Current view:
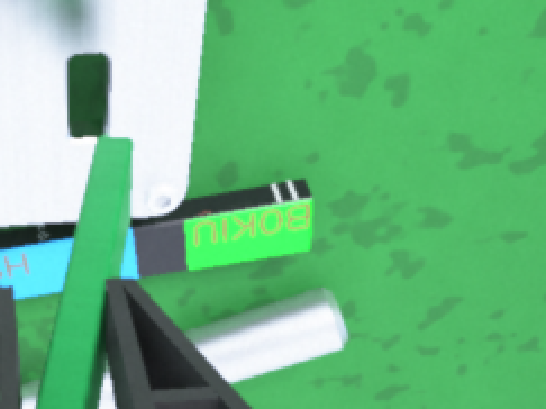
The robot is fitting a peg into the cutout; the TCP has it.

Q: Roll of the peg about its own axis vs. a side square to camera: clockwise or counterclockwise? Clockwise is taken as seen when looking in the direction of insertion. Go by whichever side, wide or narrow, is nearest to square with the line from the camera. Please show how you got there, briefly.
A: Across its leading end, its midline runs from (99, 176) to (129, 177)
Square to the camera, that would run from (99, 174) to (129, 179)
So it's rolled about 9° counterclockwise
Answer: counterclockwise
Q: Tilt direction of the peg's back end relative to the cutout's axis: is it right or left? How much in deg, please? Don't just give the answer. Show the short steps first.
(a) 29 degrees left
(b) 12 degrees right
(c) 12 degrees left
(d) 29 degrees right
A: Leading end at (114, 177)
50 mm back along its center line: (71, 396)
If it were straight, that would be at (157, 402)
The difference has a component of 83.1 px left
At about 7.73 px/mm, that's 83.1 / 7.73 = 10.8 mm
Its back end leans asin(10.8 / 50) = 12° that way, so its leading end points right
Answer: c
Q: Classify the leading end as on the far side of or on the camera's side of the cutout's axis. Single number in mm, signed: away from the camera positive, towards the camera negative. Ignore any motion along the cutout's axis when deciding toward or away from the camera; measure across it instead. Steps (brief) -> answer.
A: Leading end at (114, 177), cutout at (88, 99)
Gap along the axis ≈ 27.4 mm
Pushed straight in, it lands at (98, 91)
Its miss has a component of 5.8 px towards the camera
Scale that way ≈ 4.7 px/mm
Offset = 5.8 / 4.7 = 1.2 mm
Answer: -1.2
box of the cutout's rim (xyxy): [67, 54, 109, 141]
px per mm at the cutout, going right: 5.4
